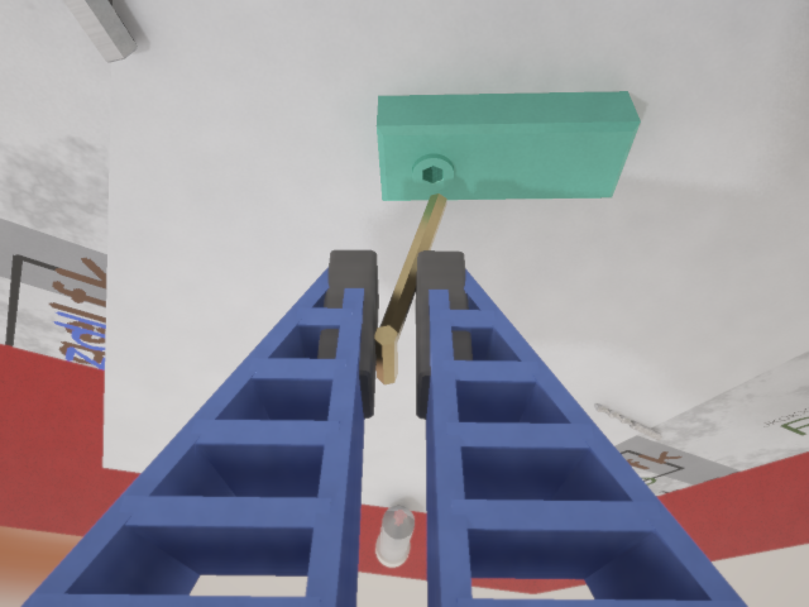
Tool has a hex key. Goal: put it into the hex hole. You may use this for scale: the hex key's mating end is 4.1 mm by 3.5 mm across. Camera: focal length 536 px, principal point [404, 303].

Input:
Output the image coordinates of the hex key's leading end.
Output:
[438, 199]
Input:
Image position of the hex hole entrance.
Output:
[432, 175]
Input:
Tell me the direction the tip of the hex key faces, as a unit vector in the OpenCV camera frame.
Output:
[0.29, -0.78, 0.55]
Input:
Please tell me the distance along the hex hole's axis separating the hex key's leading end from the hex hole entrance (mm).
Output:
7.1
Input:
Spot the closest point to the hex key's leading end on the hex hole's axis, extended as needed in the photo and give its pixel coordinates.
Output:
[433, 197]
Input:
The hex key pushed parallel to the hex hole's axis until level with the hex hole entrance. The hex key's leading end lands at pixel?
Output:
[437, 177]
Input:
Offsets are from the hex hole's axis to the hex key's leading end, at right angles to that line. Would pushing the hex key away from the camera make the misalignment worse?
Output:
Yes
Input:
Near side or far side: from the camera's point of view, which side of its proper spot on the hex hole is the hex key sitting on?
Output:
Far side
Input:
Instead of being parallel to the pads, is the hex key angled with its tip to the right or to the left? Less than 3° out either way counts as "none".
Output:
Right
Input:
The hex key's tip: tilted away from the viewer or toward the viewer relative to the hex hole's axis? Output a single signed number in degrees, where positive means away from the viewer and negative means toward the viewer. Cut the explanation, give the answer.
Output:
0
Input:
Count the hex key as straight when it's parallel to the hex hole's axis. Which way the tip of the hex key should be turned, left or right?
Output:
It should be turned to the left.
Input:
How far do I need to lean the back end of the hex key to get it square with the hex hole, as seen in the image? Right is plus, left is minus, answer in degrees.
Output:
16°
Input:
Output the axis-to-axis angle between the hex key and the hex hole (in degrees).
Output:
16
